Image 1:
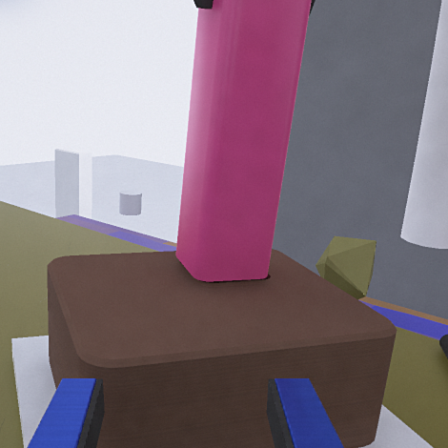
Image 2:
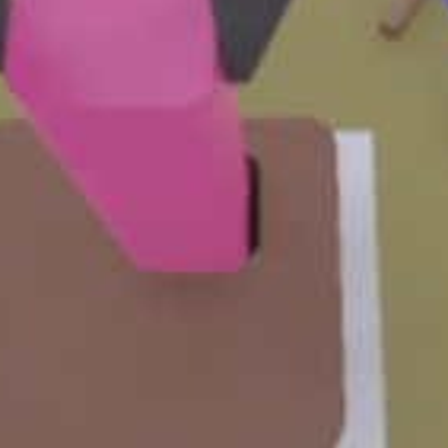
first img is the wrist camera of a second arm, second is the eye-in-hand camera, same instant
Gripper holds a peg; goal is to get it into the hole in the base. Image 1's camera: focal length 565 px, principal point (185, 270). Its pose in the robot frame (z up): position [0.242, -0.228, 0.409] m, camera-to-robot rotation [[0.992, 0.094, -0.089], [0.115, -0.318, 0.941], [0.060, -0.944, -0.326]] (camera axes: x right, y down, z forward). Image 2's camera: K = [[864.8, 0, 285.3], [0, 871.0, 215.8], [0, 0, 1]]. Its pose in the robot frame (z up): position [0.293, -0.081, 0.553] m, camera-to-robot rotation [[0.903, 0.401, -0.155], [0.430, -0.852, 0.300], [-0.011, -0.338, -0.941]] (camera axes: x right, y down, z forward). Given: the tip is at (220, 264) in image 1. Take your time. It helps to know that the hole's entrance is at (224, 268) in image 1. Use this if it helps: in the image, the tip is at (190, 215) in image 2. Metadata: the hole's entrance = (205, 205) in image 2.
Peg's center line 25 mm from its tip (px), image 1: (228, 201)
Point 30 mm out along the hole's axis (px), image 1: (230, 192)
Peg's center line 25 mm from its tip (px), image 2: (179, 185)
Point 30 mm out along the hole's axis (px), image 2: (192, 159)
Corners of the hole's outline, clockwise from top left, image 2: (151, 154), (261, 152), (261, 258), (146, 259)
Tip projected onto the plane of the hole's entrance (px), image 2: (191, 219)
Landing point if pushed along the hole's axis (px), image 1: (219, 272)

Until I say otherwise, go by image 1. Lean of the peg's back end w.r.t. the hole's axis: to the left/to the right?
Right

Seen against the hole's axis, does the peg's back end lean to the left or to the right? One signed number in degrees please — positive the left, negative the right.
-2.1

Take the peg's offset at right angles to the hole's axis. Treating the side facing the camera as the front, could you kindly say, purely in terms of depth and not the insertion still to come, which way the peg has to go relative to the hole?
Toward the back

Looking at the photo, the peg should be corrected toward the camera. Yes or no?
No

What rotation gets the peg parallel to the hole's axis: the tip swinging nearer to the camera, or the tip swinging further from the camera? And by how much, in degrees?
3.1 degrees nearer

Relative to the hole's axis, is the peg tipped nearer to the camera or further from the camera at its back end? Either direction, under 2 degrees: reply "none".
Nearer

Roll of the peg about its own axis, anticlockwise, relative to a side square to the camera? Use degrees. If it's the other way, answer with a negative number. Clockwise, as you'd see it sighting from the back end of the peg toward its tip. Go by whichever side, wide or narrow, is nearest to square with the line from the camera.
24.5

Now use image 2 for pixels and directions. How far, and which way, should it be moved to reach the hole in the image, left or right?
4.5 mm right
